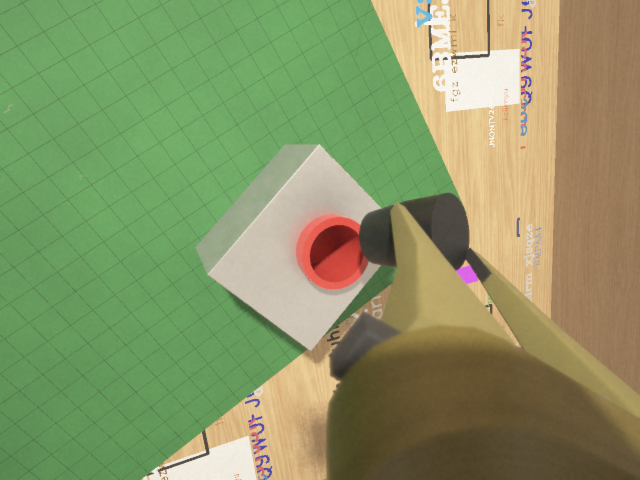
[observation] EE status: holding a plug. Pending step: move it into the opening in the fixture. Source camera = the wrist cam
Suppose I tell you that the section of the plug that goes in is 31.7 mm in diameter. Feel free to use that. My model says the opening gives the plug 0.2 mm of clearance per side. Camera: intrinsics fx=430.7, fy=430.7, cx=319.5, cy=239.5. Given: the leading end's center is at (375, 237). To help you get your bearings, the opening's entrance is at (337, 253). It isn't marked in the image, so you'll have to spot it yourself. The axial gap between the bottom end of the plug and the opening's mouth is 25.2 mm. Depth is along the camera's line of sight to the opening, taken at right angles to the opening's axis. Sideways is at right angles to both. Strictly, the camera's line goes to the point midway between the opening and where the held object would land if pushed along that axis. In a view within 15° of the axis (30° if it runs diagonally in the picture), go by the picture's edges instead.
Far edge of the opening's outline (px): (360, 264)
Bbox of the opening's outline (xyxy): [309, 224, 363, 282]
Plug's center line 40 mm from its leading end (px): (451, 231)
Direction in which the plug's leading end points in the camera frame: [-0.71, 0.06, 0.70]
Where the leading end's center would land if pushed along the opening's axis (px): (353, 228)
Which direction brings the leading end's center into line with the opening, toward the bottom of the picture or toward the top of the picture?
Down
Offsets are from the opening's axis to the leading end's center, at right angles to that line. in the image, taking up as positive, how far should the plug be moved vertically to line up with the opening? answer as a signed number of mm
-16.3 mm
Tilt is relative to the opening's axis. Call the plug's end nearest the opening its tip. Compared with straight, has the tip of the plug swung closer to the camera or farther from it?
closer
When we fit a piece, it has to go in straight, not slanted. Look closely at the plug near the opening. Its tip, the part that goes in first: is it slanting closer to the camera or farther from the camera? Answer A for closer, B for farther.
A
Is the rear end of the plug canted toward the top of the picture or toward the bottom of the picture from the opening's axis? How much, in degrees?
Up, 22.5°
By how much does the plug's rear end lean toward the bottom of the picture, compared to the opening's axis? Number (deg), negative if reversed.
-22.5
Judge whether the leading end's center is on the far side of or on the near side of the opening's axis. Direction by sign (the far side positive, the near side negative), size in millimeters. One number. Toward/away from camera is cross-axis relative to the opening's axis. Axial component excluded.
2.2
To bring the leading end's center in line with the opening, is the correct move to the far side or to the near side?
Near side
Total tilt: 28.3°
